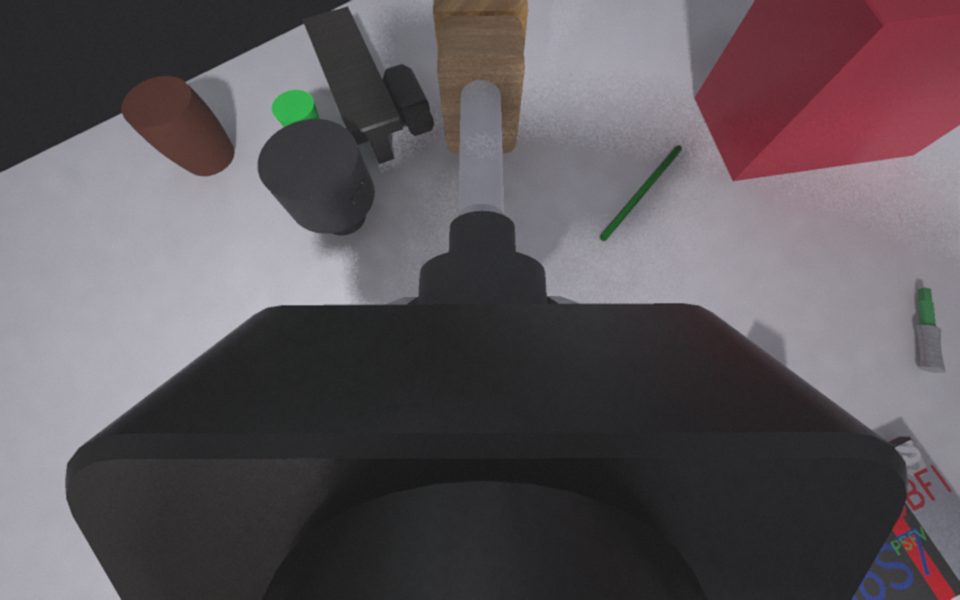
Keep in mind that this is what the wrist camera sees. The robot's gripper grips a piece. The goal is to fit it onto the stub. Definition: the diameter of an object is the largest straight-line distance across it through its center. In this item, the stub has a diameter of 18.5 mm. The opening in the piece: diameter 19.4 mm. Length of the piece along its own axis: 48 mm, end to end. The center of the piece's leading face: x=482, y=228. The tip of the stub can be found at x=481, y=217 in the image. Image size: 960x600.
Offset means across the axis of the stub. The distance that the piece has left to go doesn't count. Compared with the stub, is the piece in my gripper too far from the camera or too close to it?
It's too close to the camera.
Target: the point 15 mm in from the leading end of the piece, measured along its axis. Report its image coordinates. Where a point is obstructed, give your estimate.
x=482, y=265
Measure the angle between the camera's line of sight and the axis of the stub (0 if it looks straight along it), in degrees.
58
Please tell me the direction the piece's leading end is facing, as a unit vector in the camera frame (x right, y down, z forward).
[0.00, -0.94, 0.34]
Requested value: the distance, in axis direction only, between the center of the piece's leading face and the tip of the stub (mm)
11.0
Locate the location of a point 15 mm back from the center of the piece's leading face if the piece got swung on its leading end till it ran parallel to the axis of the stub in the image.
x=482, y=265
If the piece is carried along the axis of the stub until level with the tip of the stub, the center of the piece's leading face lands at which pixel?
x=482, y=203
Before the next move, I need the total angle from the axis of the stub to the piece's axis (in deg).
0
